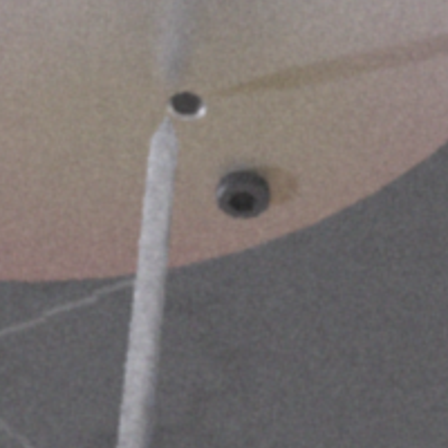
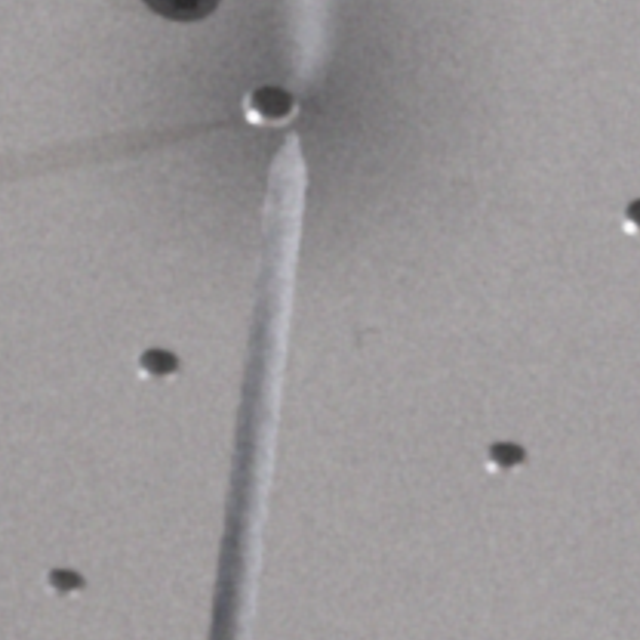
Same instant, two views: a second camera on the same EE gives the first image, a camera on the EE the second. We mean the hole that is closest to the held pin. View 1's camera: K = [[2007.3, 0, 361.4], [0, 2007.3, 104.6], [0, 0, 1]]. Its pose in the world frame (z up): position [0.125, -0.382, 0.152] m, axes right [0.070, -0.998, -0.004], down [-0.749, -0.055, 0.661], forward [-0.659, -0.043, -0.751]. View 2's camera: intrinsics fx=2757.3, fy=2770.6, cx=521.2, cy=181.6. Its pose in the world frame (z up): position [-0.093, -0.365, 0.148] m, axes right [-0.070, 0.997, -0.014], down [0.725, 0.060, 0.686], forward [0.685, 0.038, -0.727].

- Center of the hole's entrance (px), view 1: (186, 106)
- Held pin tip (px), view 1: (167, 117)
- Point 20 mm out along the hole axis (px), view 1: (167, 283)
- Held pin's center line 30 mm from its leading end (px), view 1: (140, 382)
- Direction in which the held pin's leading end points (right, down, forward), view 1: [-0.02, -0.61, 0.79]
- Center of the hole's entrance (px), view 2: (270, 106)
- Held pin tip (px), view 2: (292, 131)
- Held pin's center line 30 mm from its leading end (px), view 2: (239, 562)
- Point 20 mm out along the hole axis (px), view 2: (240, 359)
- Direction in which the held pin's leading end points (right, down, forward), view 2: [0.03, -0.73, 0.68]
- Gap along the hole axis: 1.8 mm
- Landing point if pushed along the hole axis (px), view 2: (295, 110)
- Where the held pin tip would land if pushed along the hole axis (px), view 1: (168, 103)
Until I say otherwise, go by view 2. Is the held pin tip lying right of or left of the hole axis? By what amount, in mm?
Right, 1.4 mm
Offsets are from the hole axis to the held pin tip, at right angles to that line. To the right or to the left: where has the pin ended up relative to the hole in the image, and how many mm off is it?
To the right, 1.4 mm
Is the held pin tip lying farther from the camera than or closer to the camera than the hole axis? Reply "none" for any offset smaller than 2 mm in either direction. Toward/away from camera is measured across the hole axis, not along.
none
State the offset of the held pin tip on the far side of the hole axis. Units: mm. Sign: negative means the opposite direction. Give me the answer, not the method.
0.1
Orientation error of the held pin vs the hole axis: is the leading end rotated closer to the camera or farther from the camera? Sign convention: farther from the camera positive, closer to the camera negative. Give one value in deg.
-4
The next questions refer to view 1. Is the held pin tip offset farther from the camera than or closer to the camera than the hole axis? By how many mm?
Closer, 0.1 mm
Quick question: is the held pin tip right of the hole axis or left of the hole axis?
Left
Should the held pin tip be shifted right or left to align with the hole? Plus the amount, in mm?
Right, 1.4 mm
